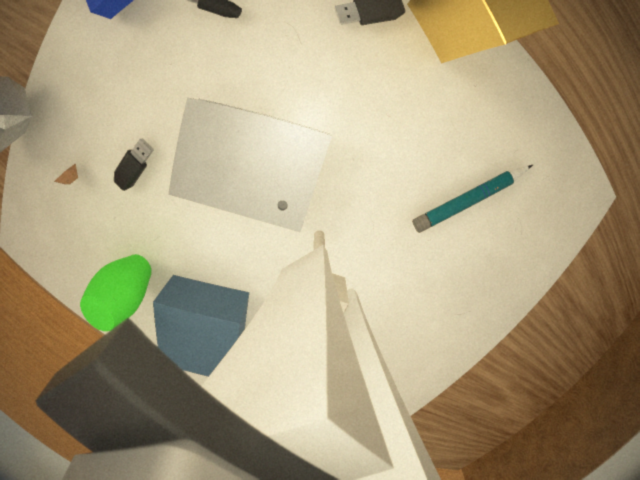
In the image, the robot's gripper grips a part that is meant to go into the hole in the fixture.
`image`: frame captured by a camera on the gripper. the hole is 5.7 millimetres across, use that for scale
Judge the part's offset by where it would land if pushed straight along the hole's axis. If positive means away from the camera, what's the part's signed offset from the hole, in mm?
+4.1 mm
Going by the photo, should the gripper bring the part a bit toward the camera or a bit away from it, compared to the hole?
A bit toward the camera, 4.1 mm.
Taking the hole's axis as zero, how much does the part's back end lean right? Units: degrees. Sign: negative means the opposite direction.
-1
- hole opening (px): (282, 205)
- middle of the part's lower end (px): (319, 235)
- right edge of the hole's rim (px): (287, 206)
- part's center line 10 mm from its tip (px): (319, 243)
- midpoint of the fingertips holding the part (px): (320, 279)
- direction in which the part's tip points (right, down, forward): [0.00, -0.40, 0.92]
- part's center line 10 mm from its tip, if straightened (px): (319, 243)
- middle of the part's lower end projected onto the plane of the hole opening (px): (318, 217)
